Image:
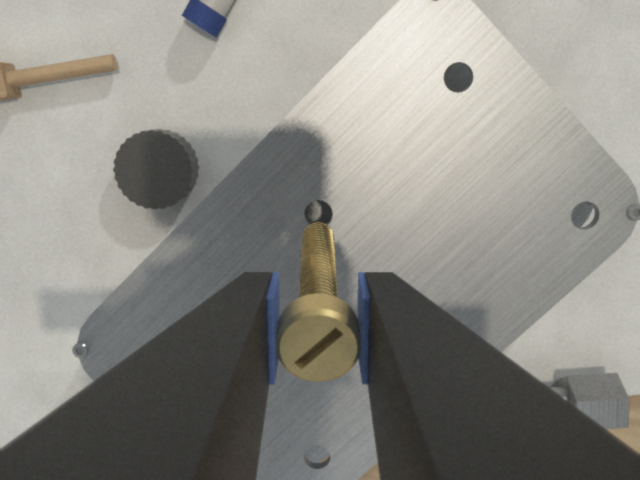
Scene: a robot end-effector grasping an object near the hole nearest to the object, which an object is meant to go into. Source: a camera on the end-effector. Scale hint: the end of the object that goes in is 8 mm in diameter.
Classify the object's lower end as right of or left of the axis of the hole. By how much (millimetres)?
0.0 mm
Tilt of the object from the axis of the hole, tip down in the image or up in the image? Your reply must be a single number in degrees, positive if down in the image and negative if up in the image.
-12
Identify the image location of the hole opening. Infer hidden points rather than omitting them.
(318, 214)
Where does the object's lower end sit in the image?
(318, 236)
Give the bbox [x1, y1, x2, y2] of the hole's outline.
[304, 200, 332, 228]
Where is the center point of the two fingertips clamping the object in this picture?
(318, 310)
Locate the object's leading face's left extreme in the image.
(302, 236)
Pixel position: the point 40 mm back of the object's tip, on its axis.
(318, 319)
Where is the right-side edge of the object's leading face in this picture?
(333, 236)
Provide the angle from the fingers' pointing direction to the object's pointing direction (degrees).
10 degrees
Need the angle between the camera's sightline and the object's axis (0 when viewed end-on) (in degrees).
23 degrees
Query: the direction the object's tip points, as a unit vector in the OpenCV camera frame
[0.00, -0.40, 0.92]
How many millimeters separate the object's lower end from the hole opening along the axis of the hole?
Hard to tell when looking along the axis: probably 24 to 44 mm. A look from the side would settle it.
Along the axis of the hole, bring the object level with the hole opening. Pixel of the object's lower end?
(318, 214)
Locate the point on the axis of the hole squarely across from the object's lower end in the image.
(318, 236)
